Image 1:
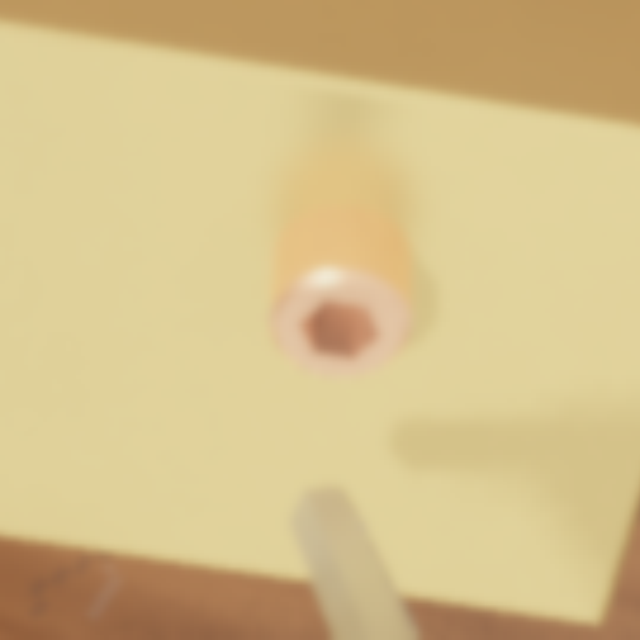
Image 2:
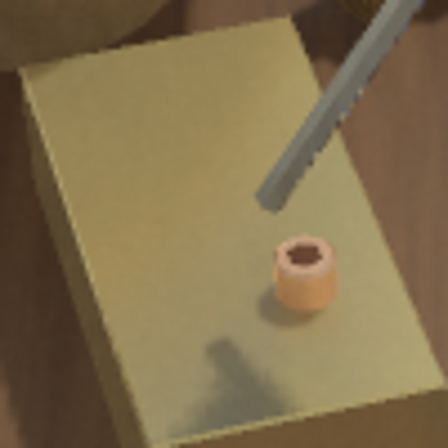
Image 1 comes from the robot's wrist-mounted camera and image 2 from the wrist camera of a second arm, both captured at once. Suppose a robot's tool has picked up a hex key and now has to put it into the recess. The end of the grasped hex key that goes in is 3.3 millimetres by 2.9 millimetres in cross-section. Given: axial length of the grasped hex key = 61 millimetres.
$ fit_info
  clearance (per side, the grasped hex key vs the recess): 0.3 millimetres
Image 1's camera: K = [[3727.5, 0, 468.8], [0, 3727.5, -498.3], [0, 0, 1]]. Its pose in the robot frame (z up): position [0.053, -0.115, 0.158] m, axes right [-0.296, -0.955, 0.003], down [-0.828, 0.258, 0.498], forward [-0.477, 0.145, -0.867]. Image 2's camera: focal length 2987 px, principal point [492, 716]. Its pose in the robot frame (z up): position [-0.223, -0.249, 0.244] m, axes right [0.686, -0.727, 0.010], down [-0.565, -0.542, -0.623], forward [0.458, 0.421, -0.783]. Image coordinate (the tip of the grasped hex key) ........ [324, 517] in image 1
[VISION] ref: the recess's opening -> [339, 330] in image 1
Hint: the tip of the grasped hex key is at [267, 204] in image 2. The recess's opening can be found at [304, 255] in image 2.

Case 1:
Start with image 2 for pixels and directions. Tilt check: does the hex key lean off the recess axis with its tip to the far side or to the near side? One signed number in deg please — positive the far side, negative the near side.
-7
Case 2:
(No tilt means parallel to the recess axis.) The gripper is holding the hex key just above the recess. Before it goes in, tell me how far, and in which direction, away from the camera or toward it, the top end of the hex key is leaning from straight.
7 degrees, away from the camera
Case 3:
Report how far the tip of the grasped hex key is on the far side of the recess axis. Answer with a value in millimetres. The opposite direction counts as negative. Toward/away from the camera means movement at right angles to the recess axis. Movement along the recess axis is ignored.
-1
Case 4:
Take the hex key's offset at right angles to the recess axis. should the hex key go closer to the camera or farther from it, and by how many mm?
farther from the camera, 1 mm
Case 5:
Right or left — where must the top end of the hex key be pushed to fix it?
It must be pushed to the left.
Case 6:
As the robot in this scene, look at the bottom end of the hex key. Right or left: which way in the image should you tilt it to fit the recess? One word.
right
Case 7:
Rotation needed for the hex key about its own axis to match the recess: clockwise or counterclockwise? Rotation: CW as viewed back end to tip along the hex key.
clockwise
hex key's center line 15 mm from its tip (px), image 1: [359, 597]
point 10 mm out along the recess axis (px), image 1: [333, 482]
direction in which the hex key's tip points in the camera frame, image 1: [-0.14, 0.04, 0.99]
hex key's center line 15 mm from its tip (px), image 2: [340, 97]
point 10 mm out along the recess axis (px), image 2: [300, 183]
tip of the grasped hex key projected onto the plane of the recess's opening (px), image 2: [270, 263]
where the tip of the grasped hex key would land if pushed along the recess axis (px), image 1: [329, 389]
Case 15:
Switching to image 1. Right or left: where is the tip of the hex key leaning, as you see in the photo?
left
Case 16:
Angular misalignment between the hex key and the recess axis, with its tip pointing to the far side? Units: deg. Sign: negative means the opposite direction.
+33
